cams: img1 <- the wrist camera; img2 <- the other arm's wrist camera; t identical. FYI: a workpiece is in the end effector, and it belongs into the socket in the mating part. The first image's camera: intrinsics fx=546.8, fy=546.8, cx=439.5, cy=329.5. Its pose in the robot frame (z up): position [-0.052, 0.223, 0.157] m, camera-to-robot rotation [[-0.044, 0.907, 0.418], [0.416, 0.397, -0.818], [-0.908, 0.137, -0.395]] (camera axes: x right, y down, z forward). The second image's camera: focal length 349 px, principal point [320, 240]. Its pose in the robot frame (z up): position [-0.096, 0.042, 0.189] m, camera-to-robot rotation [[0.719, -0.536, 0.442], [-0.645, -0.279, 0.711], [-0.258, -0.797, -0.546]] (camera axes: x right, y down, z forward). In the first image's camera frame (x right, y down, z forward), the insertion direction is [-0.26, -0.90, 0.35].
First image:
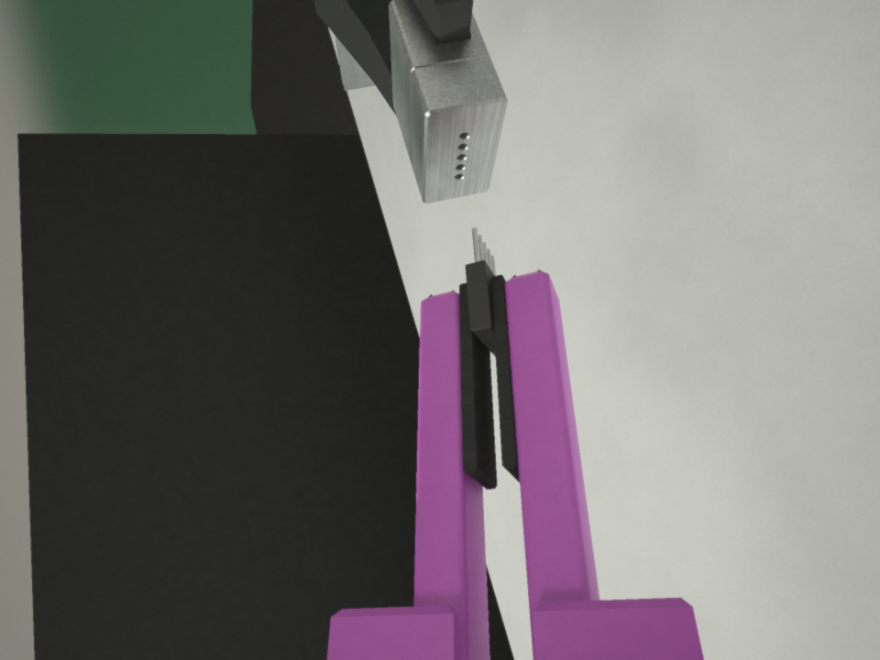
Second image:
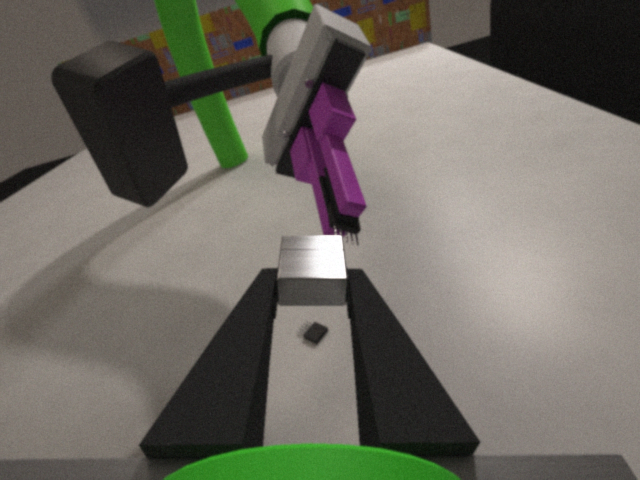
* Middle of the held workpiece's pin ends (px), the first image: [483, 243]
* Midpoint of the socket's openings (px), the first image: [461, 157]
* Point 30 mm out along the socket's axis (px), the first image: [517, 319]
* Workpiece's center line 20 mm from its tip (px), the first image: [493, 342]
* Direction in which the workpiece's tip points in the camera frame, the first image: [-0.05, -0.91, 0.42]
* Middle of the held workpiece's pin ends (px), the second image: [347, 242]
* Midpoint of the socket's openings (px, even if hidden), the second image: [312, 249]
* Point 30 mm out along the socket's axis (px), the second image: [312, 209]
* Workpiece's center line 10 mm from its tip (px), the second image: [344, 225]
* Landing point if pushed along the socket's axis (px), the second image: [349, 255]
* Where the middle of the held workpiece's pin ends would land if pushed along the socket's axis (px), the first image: [470, 205]

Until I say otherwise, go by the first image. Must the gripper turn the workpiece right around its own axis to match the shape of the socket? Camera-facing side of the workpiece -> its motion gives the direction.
Yes

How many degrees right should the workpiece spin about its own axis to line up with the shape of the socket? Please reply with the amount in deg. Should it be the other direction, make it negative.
25

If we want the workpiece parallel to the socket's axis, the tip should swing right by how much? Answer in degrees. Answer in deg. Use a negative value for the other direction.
-11

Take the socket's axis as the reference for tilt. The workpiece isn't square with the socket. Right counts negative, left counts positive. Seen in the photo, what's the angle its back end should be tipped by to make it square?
-11°

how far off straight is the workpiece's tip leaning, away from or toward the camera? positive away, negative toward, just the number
+6°

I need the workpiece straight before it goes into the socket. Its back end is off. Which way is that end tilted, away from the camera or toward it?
Toward the camera.

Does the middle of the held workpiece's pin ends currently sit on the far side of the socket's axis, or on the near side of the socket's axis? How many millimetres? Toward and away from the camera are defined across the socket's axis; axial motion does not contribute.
Far side, 14.7 mm

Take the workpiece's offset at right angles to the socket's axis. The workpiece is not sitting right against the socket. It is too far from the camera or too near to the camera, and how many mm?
Too far from the camera, by 14.7 mm.

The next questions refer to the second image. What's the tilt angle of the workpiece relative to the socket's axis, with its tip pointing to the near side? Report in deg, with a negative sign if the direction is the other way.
-12

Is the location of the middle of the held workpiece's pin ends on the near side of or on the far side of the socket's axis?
Far side
